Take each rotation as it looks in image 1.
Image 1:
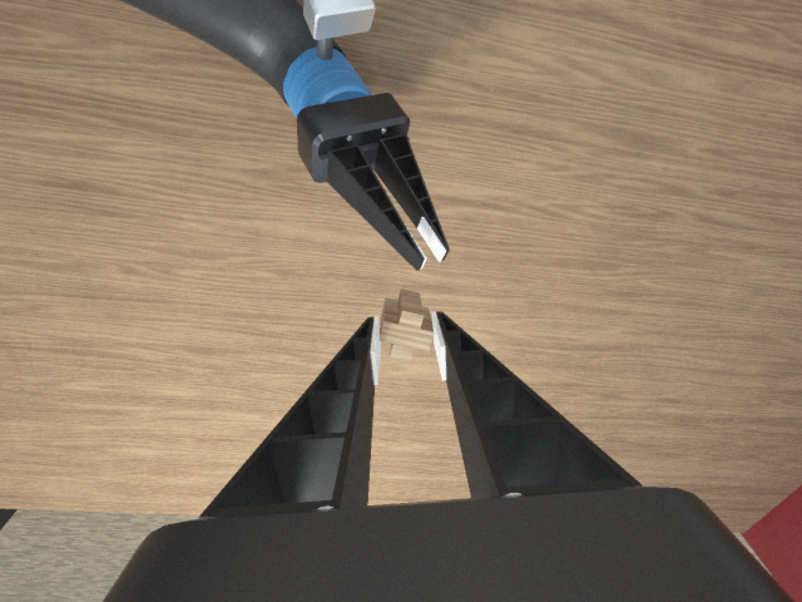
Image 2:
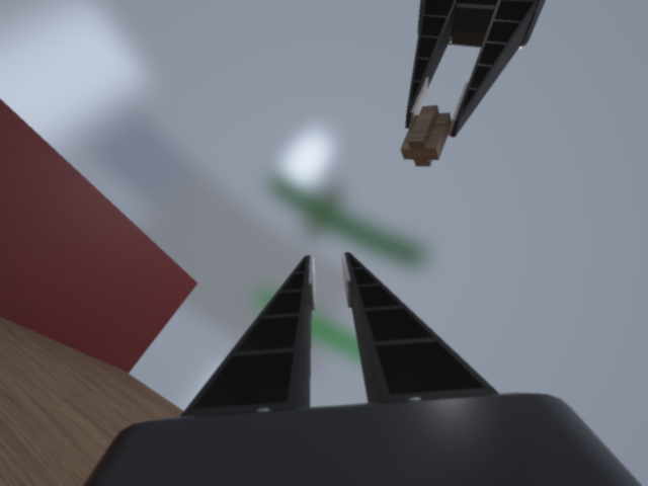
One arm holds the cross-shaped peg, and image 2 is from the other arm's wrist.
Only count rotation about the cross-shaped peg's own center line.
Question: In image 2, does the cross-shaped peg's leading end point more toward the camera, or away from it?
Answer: Toward
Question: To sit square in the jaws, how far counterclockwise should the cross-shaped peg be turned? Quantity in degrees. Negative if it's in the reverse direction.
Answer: 18
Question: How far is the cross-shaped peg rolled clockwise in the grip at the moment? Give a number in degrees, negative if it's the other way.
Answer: 18
